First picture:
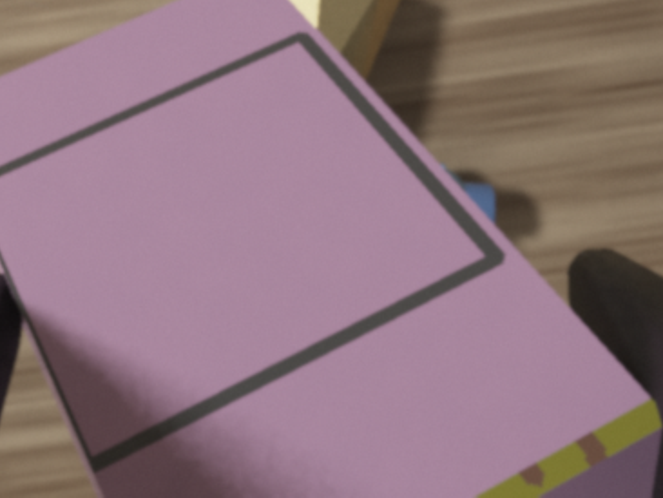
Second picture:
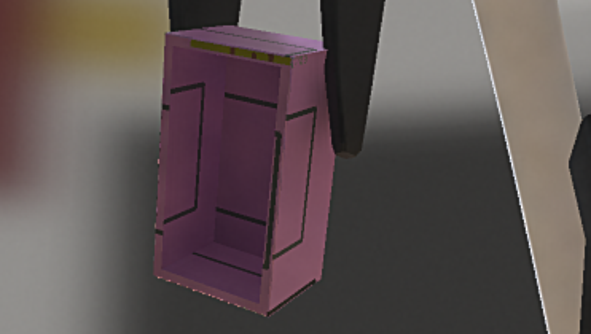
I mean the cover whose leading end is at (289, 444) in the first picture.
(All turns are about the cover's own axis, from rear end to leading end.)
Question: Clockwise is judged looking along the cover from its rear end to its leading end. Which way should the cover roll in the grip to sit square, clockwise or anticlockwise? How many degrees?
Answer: 25° clockwise
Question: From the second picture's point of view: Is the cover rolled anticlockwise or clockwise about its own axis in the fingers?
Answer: clockwise
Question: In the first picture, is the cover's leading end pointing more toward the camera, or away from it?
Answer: away
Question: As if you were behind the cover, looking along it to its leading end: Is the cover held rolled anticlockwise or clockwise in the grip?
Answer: anticlockwise
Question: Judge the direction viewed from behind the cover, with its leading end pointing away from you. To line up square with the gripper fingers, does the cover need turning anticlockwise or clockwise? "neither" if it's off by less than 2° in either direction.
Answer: clockwise
